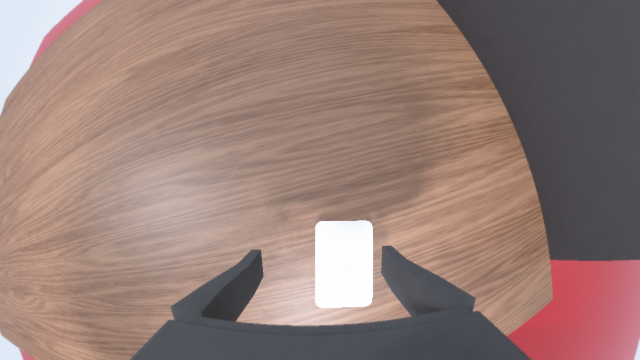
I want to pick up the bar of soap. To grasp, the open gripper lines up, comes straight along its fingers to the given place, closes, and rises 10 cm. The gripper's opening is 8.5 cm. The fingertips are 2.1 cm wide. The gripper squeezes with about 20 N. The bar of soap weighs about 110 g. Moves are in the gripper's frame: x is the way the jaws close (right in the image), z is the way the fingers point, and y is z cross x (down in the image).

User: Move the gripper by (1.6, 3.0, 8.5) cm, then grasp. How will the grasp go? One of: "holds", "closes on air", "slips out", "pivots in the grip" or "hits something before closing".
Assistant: holds
